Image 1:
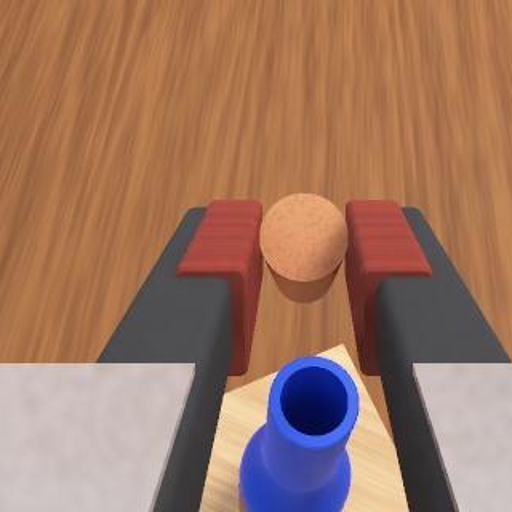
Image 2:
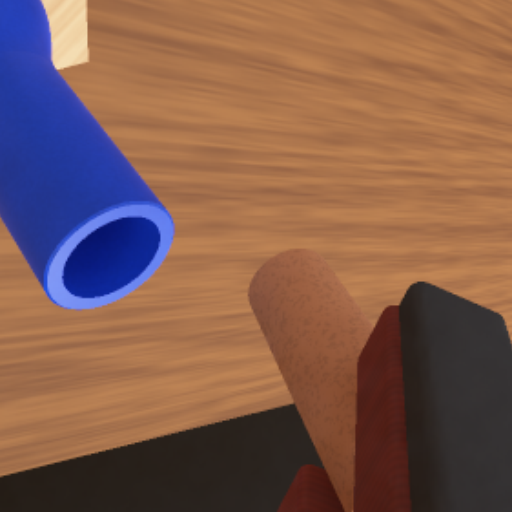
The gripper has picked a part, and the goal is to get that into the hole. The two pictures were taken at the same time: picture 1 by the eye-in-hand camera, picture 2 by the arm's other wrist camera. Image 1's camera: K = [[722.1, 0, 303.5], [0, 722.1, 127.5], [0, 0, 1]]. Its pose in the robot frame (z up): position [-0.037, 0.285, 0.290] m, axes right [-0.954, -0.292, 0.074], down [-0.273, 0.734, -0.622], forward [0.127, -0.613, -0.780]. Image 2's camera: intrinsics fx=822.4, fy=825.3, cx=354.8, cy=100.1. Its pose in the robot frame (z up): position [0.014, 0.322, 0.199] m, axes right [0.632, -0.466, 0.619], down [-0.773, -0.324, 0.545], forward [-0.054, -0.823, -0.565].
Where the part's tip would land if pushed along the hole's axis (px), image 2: (245, 233)
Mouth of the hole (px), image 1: (314, 400)
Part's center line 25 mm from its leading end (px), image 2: (350, 389)
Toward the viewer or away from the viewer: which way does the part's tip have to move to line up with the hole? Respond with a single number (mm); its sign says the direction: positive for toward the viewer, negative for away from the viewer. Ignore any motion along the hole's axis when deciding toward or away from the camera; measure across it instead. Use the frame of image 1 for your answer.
+24.9
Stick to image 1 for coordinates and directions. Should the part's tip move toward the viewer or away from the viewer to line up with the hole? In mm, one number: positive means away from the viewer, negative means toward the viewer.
-24.9
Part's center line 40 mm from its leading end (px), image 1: (304, 240)
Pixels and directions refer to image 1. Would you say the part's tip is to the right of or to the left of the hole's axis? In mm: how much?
Left, 8.4 mm
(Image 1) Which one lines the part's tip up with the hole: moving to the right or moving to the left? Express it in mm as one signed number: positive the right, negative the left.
+8.4
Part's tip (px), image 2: (289, 284)
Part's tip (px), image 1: (304, 273)
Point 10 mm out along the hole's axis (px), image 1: (318, 385)
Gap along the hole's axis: 13.6 mm
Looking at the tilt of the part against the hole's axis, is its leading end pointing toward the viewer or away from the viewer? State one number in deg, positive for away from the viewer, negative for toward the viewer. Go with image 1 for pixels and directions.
+19
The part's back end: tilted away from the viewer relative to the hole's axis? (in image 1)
No
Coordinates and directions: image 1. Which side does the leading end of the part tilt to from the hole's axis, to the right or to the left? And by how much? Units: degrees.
0 degrees
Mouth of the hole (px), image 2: (113, 257)
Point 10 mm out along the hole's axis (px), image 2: (143, 301)
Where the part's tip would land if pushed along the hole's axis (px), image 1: (300, 297)
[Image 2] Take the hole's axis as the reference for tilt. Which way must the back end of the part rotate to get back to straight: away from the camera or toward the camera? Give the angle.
Away from the camera, 17°
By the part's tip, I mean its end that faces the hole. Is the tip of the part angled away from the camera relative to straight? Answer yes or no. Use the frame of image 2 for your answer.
yes
